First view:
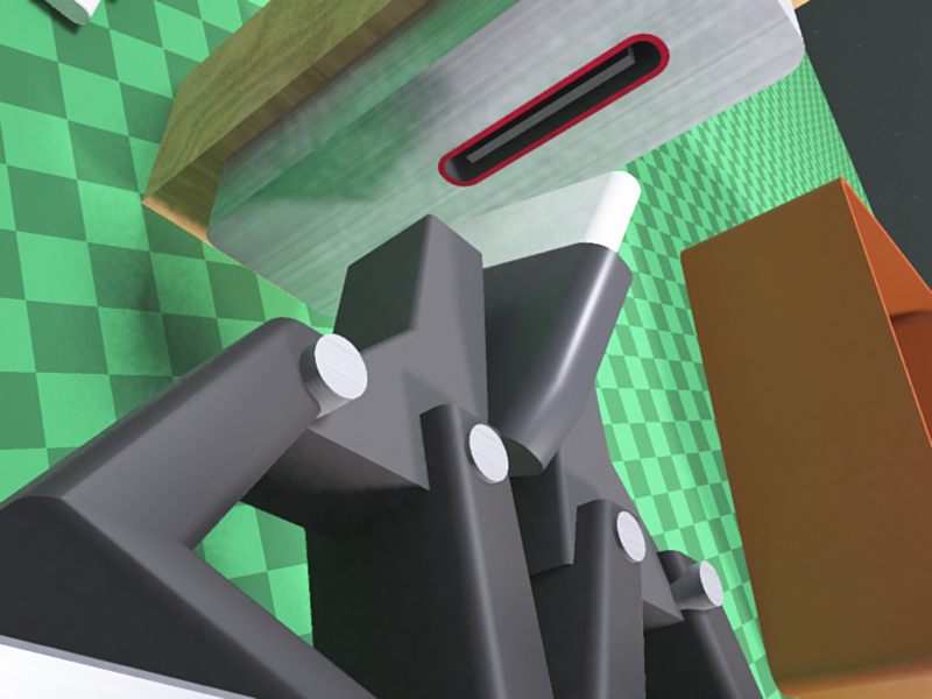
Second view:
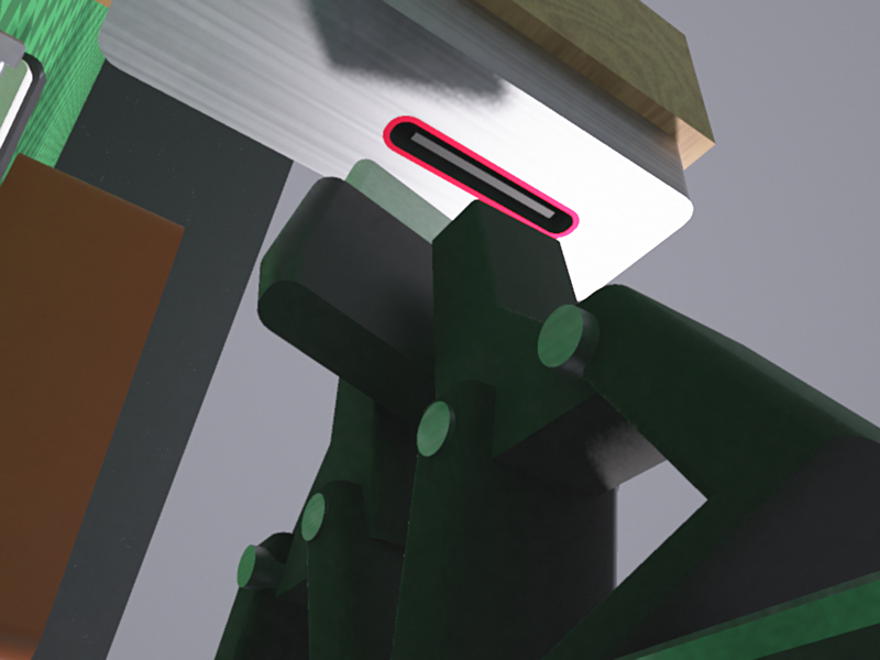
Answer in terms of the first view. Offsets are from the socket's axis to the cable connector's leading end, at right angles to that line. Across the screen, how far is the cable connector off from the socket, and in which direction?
2 mm to the left

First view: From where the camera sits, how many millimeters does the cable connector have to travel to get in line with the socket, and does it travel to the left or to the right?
2 mm, to the right

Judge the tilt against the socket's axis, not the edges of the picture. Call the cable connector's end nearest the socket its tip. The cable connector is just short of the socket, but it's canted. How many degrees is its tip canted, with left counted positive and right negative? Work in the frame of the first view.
-20°

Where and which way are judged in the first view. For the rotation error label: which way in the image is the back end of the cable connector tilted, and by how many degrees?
Left, 20°

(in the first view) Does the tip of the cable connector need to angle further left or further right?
Further left

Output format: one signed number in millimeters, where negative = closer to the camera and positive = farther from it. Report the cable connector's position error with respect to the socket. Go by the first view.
4
